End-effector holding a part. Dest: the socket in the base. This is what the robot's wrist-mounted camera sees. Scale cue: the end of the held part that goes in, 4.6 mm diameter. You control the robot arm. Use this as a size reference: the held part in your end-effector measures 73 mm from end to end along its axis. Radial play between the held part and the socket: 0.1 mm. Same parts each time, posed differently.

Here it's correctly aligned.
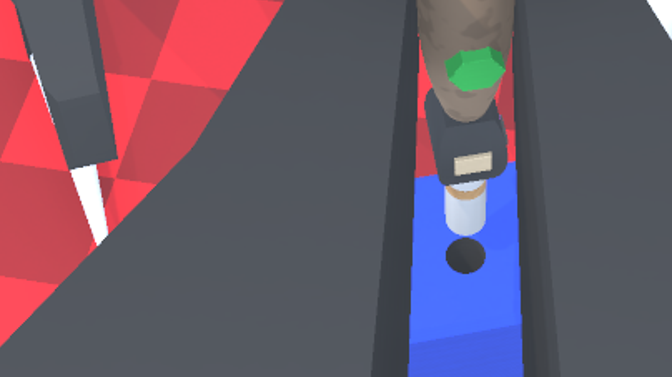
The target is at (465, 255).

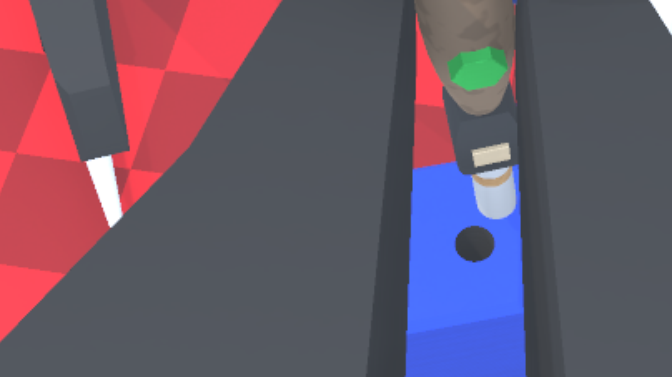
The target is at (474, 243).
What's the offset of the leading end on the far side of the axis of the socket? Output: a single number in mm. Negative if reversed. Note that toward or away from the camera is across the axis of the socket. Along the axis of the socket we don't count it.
0.7
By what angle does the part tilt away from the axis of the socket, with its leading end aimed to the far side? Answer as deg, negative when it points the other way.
2

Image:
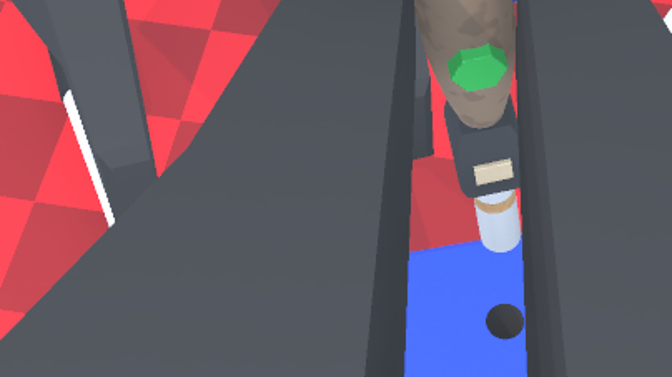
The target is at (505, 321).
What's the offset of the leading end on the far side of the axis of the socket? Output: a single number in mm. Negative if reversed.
0.4
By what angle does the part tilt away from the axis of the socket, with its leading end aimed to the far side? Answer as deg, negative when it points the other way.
-3

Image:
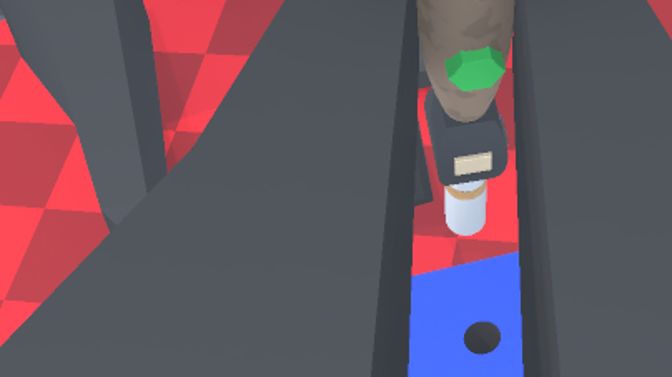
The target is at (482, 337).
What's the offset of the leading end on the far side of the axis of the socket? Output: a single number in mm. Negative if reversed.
-0.4
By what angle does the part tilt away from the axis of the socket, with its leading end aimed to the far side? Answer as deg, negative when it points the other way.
8

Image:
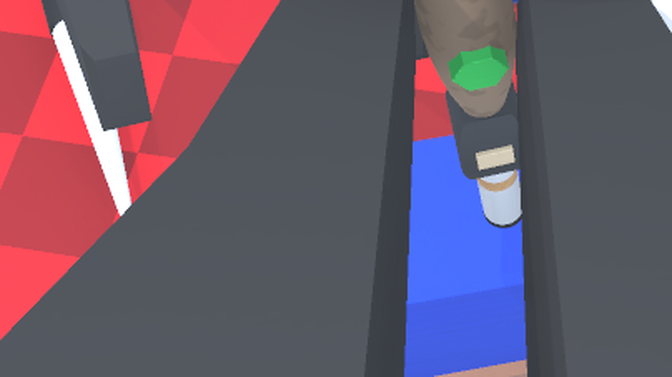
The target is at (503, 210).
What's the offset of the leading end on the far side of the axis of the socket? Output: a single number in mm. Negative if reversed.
-3.4
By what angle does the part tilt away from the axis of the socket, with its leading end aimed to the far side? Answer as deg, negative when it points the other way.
2

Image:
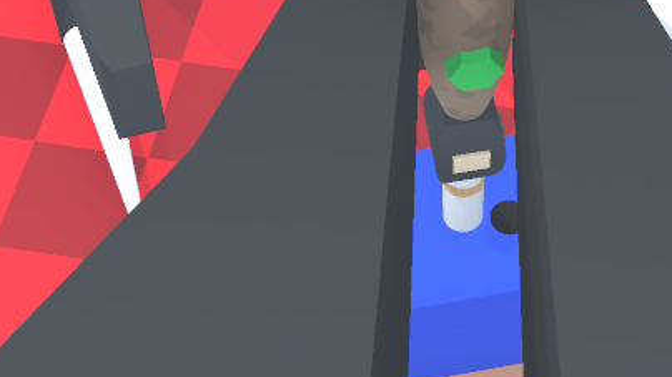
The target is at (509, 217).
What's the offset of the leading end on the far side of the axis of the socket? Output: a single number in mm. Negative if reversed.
-6.5
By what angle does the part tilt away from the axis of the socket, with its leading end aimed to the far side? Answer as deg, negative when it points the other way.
1
